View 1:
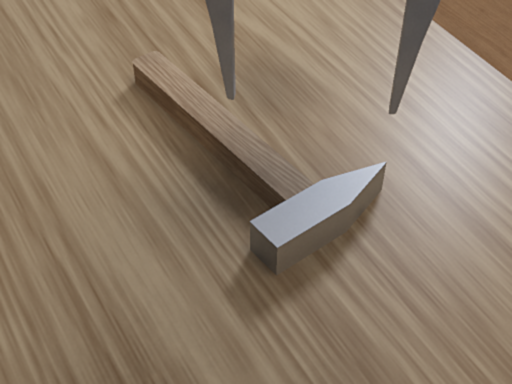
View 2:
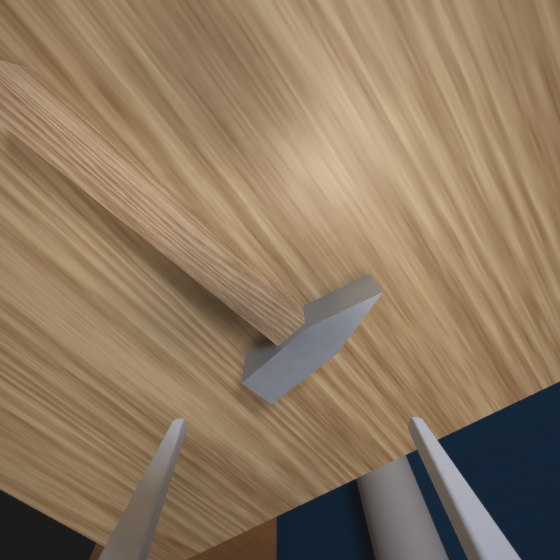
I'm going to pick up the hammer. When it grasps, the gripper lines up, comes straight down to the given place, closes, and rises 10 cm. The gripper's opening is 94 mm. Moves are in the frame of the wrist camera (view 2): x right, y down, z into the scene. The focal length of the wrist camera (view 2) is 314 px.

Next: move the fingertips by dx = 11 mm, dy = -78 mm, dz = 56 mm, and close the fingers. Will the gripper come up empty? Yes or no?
Yes

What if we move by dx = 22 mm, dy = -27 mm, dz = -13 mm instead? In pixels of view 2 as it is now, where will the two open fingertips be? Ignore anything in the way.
(234, 367) and (482, 367)

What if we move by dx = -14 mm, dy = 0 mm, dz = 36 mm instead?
(180, 392) and (355, 392)

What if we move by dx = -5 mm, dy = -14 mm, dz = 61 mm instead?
(208, 356) and (360, 355)

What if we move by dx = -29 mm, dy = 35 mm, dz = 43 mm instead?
(156, 451) and (325, 450)
